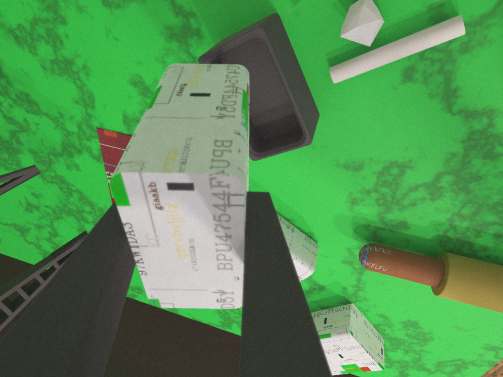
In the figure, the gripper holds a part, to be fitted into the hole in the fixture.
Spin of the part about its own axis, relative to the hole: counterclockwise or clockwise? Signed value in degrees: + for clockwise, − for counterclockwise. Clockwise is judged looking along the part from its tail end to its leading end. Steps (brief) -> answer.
Across its leading end, its midline runs from (174, 131) to (249, 132)
Matched to the hole, that would run from (180, 146) to (244, 116)
So it's rolled about 29° clockwise
Answer: 29
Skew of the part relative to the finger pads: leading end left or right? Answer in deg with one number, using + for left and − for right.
0
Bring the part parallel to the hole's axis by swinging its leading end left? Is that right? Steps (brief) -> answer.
Leading end at (211, 132)
50 mm back along its center line: (196, 213)
If it were straight, that would be at (156, 202)
The difference has a component of 37.0 px right
At about 2.87 px/mm, that's 37.0 / 2.87 = 12.9 mm
Its tail end leans asin(12.9 / 50) = 15° that way, so its leading end points left
Answer: no
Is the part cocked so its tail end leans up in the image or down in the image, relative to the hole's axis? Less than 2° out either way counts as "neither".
down
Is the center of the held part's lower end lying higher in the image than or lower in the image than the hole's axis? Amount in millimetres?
higher, 5.7 mm
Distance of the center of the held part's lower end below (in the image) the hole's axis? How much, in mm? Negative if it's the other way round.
-5.7
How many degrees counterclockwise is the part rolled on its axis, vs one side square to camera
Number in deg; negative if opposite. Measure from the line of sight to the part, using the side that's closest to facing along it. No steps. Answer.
13
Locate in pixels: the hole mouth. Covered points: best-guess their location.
(256, 102)
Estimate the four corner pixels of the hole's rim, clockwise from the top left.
(204, 62), (258, 35), (305, 140), (254, 156)
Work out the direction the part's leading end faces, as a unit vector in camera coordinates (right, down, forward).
[0.01, -0.66, 0.75]
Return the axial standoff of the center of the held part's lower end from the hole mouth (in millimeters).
48.6 mm
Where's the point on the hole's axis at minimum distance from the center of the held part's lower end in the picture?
(227, 145)
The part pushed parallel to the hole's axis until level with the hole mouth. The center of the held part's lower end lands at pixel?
(243, 91)
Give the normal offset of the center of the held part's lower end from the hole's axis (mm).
9.1 mm
